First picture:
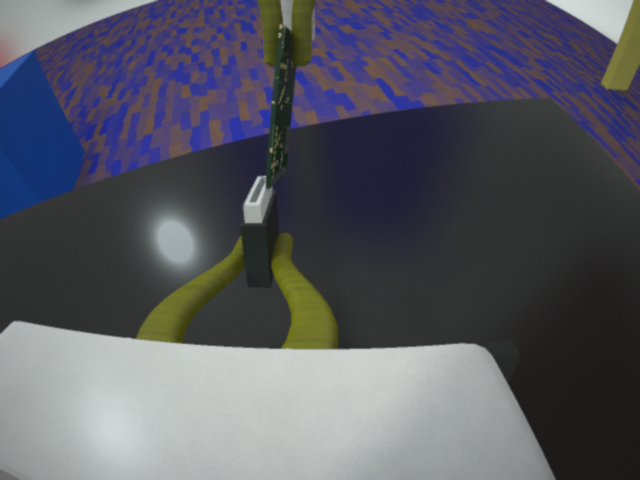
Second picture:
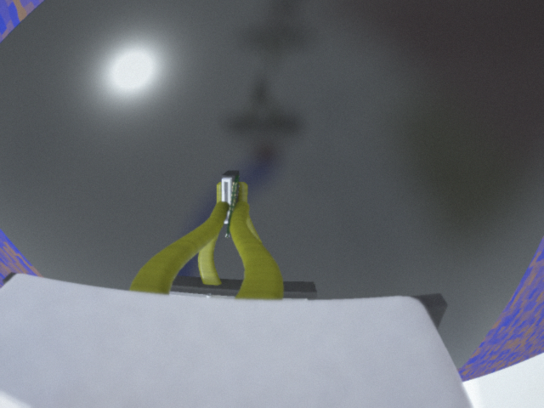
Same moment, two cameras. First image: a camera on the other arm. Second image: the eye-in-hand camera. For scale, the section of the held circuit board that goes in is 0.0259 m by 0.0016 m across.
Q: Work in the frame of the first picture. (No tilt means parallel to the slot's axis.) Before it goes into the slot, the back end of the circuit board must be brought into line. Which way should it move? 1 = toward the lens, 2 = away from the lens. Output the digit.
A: 1

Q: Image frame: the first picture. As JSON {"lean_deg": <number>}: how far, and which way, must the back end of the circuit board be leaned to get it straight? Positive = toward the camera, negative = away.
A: {"lean_deg": 3.5}

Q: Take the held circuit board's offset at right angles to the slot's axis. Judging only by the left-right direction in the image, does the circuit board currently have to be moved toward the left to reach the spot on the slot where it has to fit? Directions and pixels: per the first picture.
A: Yes

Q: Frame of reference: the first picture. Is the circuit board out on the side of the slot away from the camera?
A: Yes

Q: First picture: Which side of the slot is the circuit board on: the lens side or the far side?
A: the far side

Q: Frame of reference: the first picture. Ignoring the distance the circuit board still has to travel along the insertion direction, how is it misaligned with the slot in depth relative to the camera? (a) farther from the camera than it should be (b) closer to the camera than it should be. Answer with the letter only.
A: a

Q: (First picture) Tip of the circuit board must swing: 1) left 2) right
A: 2

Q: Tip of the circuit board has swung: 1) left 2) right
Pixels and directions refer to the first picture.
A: 1

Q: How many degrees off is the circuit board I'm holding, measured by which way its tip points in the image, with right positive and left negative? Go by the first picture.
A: -6.9°
